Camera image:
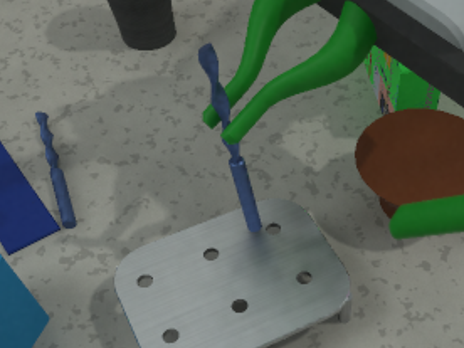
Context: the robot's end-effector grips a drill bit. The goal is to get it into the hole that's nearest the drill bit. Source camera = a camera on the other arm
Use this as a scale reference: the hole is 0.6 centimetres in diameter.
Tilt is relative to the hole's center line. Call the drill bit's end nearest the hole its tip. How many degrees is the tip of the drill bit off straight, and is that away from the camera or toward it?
7.0°, toward the camera
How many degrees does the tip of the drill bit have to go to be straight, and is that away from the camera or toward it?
7.0°, away from the camera
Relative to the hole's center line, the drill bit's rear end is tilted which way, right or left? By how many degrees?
5.4 degrees left
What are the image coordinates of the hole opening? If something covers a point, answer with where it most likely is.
[273, 228]
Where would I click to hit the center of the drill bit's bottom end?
[255, 227]
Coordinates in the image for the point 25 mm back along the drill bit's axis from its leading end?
[241, 178]
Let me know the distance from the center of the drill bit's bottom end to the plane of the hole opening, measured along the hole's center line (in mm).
0.5
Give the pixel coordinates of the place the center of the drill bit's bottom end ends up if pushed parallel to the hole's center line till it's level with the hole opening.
[255, 228]
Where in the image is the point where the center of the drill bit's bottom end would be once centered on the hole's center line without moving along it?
[273, 228]
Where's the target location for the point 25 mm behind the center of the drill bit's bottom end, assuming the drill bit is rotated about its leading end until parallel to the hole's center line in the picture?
[248, 183]
